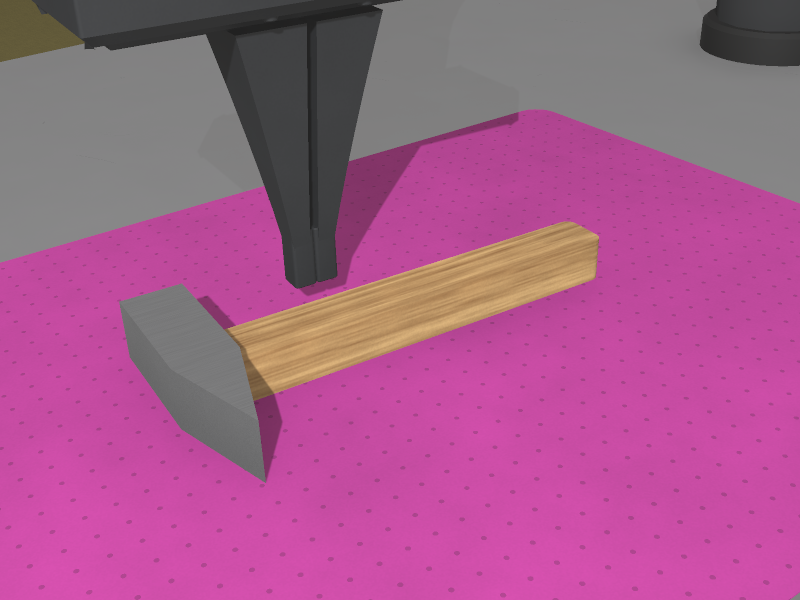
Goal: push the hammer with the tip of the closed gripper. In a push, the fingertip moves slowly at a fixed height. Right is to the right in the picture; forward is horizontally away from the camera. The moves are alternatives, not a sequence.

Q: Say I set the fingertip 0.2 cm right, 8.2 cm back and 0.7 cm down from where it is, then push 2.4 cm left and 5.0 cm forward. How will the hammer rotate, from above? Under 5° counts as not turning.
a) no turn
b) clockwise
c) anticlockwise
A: c

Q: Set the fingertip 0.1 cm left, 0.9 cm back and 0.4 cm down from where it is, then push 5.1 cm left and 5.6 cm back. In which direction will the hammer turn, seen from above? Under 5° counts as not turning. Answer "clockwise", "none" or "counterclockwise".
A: counterclockwise

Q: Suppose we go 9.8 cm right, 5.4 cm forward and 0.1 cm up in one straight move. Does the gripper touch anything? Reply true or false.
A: false
